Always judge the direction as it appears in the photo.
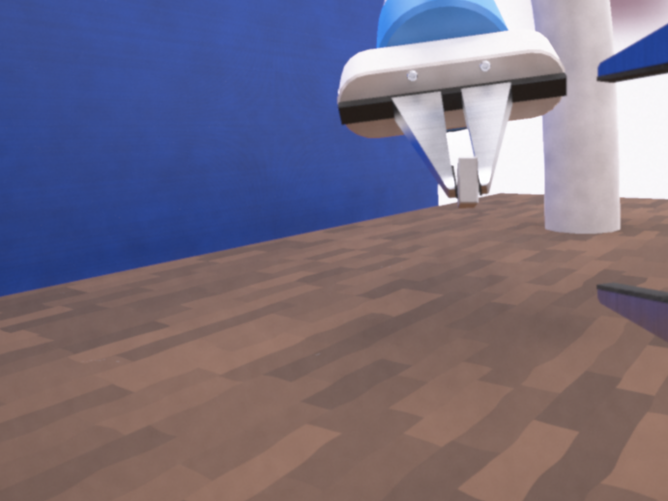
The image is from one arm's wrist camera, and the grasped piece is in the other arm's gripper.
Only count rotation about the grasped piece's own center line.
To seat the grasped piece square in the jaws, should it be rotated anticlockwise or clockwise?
anticlockwise
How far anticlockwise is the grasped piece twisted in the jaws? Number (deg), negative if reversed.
-6
